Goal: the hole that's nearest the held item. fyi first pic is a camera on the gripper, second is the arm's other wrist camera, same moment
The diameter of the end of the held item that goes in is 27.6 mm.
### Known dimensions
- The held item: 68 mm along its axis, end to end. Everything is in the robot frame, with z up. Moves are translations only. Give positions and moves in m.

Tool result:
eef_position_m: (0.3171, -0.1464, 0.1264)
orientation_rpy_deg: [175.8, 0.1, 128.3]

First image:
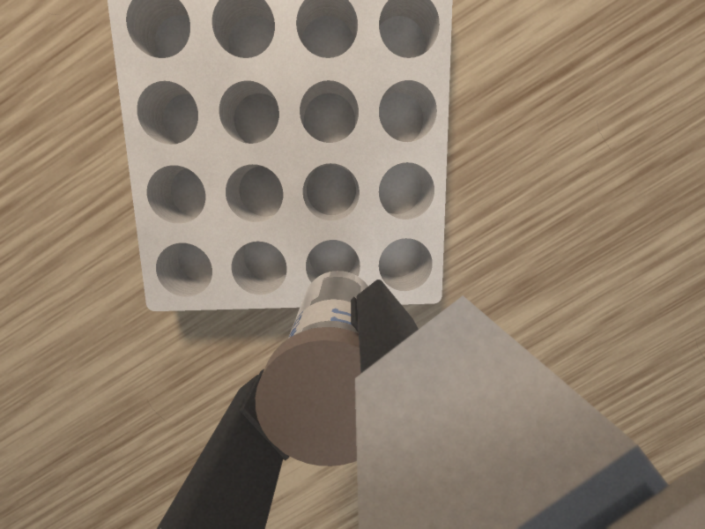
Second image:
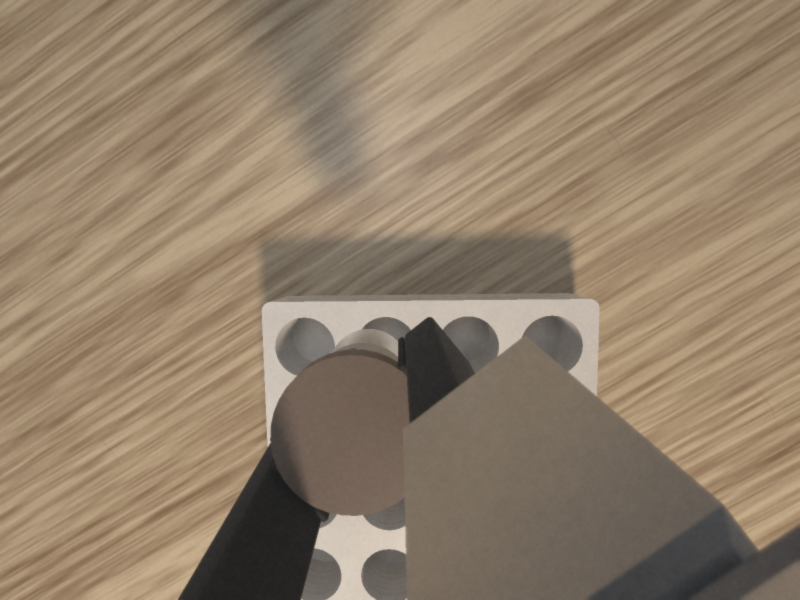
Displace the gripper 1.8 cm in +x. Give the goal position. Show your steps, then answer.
Now at (0.3171, -0.1464, 0.1264)
Move by (0.0180, 0.0000, 0.0000)
x: 0.3171 + 0.0180 = 0.3351
y: -0.1464 + 0.0000 = -0.1464
z: 0.1264 + 0.0000 = 0.1264
Final answer: (0.3351, -0.1464, 0.1264)
